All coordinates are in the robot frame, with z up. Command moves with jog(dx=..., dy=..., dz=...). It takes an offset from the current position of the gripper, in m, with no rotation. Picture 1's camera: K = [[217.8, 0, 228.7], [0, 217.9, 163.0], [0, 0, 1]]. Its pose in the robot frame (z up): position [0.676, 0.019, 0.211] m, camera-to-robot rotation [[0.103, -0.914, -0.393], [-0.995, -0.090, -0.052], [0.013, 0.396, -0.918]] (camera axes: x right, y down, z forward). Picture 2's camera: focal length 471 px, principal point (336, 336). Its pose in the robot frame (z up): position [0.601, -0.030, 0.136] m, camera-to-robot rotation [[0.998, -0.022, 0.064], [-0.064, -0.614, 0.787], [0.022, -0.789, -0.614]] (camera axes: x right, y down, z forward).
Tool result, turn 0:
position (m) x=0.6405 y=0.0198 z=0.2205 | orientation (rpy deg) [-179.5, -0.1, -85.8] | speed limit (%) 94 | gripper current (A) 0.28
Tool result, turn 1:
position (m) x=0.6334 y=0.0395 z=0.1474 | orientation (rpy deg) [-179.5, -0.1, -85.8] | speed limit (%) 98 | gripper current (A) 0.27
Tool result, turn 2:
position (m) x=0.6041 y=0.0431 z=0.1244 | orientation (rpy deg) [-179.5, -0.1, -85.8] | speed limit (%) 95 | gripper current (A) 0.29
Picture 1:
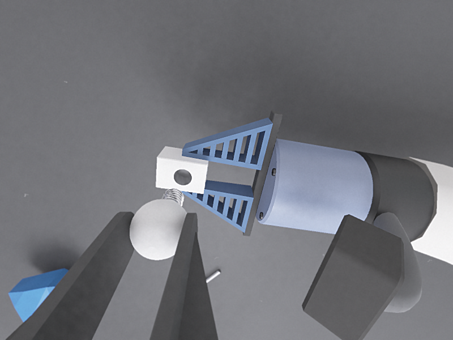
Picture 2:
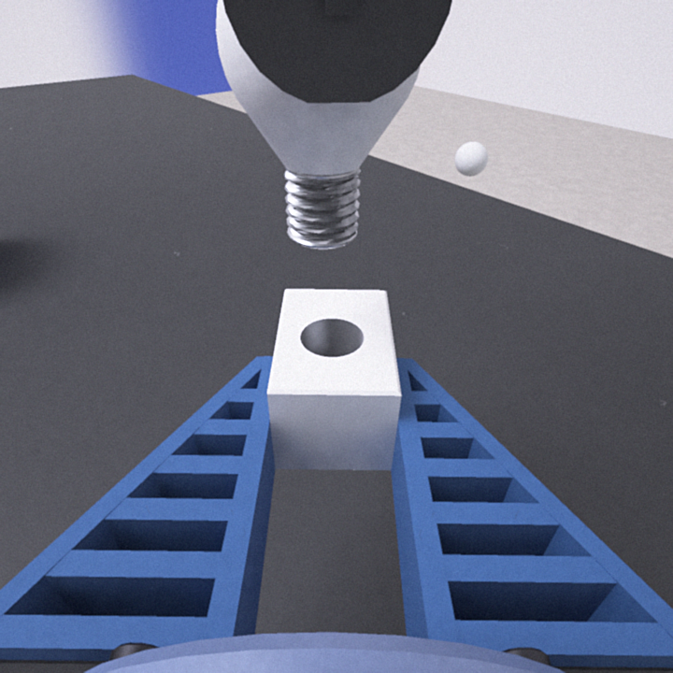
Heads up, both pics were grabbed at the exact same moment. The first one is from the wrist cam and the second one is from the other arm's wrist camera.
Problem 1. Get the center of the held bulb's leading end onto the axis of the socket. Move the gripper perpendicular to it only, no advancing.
jog(dx=0.0017, dy=-0.0012, dz=0.0000)
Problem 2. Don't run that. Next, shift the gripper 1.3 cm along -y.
jog(dx=0.0000, dy=-0.0130, dz=0.0000)
